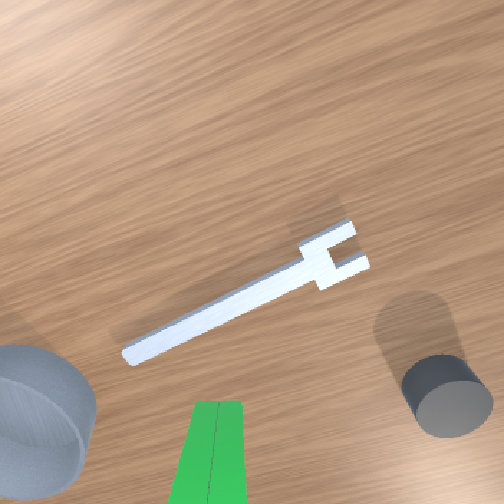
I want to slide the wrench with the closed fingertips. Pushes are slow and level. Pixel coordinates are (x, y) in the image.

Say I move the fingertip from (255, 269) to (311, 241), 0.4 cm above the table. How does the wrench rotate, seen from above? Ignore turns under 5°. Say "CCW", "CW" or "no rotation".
no rotation
